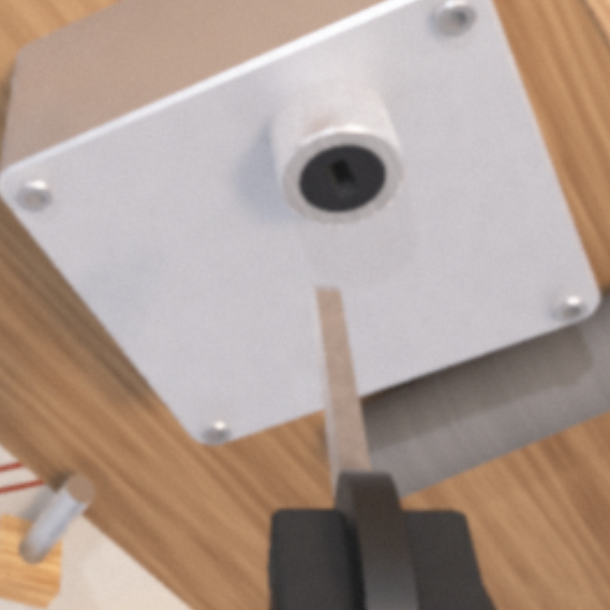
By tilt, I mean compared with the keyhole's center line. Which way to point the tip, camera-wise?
Toward the camera.
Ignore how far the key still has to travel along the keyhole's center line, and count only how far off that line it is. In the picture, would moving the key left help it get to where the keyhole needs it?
No
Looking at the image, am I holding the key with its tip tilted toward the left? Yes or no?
No
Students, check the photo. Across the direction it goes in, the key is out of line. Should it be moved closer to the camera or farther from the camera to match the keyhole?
Farther
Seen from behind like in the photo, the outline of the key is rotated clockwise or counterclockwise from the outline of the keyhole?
clockwise
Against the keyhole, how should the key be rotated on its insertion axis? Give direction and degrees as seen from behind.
Anticlockwise 26°
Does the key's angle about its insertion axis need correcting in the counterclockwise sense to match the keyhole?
Yes.
